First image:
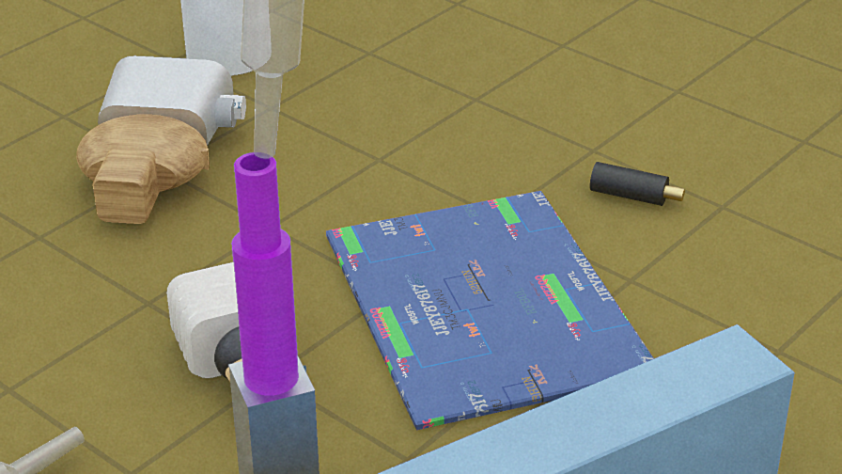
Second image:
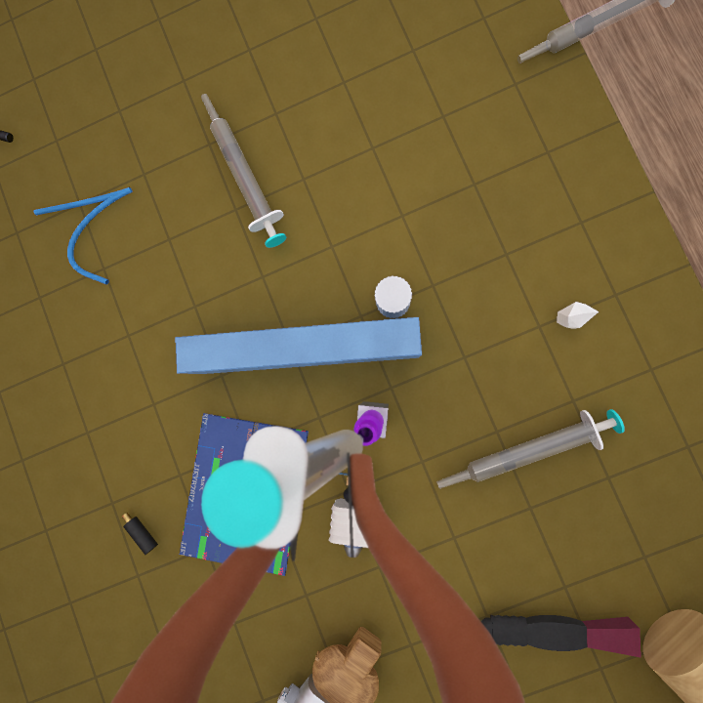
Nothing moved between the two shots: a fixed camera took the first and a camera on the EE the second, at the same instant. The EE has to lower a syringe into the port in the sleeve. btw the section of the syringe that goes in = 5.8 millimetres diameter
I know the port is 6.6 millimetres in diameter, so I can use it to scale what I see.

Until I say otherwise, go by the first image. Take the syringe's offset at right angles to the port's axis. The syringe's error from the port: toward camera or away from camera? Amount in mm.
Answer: Away from camera, 3 mm.

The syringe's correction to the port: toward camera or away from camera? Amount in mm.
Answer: Toward camera, 3 mm.

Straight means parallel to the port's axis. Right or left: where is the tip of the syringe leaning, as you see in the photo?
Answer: left

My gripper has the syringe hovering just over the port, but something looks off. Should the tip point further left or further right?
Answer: Further right.

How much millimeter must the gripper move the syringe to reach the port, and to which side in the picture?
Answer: 2 mm to the left
